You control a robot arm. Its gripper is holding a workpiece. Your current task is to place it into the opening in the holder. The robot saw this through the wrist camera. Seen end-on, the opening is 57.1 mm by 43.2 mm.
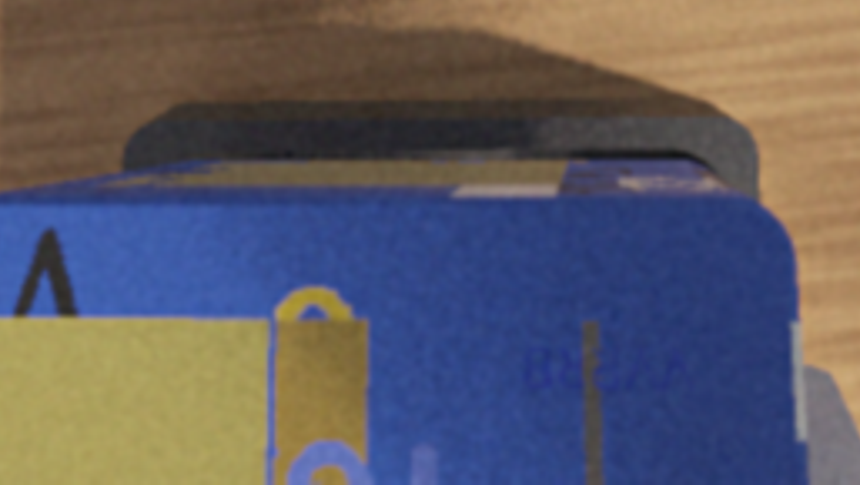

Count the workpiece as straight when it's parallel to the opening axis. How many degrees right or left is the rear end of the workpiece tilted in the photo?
5° left.

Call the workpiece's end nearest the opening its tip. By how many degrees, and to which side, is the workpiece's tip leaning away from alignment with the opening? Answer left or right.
5 degrees, right

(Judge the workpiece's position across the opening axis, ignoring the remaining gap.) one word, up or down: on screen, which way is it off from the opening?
up

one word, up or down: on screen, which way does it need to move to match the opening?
down

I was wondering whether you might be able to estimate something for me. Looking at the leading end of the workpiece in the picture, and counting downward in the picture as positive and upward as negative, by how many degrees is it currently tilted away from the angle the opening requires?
+5°

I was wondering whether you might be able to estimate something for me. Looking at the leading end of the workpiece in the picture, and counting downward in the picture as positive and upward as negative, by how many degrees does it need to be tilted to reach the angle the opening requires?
-5°
